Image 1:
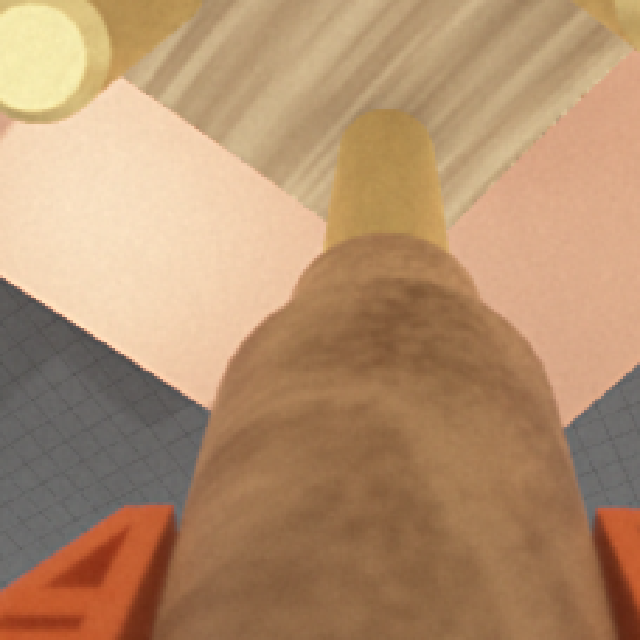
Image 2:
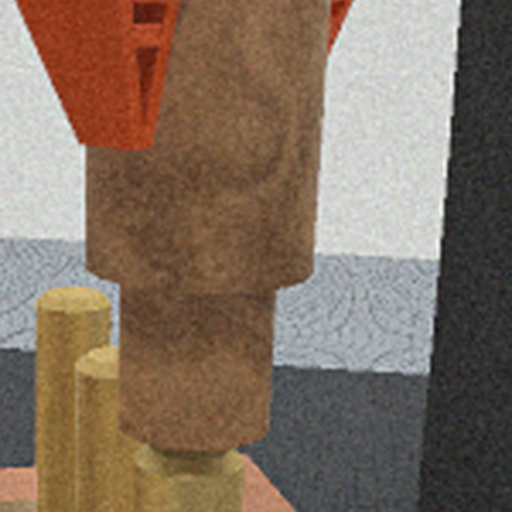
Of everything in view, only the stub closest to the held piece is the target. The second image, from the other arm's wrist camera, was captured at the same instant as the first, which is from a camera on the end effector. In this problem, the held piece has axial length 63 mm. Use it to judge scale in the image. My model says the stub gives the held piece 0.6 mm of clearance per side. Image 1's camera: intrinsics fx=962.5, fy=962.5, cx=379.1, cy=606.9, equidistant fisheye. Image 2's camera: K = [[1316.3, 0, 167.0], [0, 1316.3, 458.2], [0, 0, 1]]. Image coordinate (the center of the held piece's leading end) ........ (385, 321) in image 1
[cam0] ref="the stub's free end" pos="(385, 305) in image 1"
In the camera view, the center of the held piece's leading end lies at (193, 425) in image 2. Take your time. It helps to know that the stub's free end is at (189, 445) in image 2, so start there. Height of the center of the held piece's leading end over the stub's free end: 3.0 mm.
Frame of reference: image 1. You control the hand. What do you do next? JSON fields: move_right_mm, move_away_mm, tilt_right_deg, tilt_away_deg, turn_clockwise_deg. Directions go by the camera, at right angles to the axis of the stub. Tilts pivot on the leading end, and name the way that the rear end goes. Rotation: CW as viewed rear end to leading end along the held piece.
{"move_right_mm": 0.0, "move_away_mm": -0.5, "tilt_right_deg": 0, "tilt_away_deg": 0, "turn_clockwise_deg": 0}
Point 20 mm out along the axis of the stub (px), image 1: (385, 399)
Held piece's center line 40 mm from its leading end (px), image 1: (384, 570)
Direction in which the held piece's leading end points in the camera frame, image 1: [0.01, -0.69, 0.73]
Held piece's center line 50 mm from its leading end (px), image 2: (206, 45)
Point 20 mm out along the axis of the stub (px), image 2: (194, 304)
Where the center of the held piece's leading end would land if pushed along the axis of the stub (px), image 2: (192, 446)
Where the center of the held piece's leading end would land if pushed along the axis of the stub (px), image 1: (385, 309)
